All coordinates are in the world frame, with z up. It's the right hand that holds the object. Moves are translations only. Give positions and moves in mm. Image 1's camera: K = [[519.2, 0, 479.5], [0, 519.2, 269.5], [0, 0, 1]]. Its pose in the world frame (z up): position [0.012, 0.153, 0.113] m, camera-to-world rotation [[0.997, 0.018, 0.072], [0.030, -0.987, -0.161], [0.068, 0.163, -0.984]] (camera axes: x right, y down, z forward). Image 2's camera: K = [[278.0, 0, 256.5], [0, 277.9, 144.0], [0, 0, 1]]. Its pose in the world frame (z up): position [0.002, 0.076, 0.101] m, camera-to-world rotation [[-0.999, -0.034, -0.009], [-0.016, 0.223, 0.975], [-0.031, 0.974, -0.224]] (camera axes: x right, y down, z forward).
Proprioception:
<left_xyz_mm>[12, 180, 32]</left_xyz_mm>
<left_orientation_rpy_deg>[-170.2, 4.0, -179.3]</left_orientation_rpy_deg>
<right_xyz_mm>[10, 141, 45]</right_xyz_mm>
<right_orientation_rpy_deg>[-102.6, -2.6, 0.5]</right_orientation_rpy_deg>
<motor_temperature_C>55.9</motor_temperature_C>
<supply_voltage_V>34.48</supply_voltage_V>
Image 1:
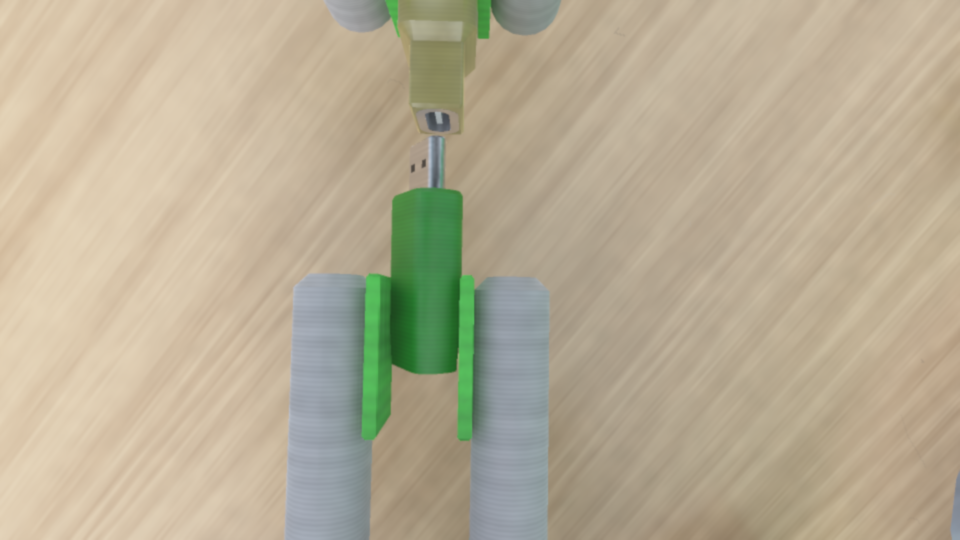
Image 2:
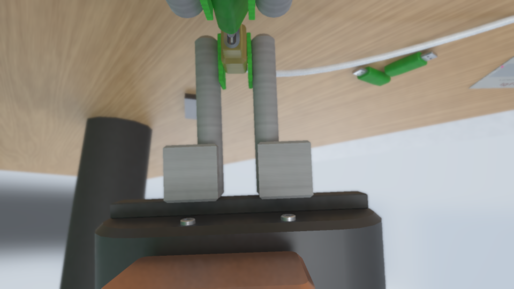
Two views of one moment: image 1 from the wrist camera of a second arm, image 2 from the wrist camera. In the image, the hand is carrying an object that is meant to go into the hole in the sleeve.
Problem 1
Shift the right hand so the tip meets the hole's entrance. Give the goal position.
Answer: [11, 144, 45]
